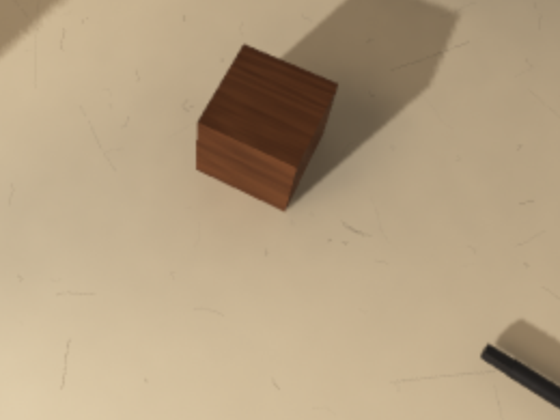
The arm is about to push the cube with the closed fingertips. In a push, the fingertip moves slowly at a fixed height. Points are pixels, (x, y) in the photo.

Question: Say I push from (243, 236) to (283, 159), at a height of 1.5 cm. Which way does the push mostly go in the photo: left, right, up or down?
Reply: up

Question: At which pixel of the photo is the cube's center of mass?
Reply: (264, 128)

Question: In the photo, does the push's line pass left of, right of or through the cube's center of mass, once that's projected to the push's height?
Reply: Right of it

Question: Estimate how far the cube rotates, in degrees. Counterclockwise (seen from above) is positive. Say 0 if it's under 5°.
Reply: 20
